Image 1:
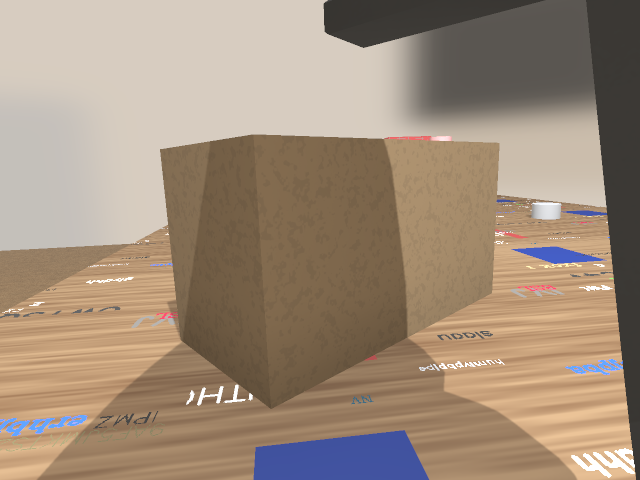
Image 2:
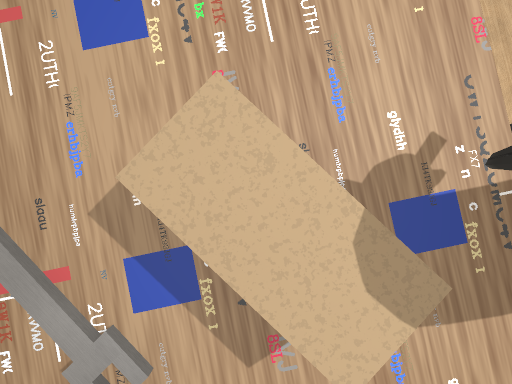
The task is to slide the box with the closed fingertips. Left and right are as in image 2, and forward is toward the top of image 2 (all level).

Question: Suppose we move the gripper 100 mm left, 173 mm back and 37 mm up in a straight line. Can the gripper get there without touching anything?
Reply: Yes.
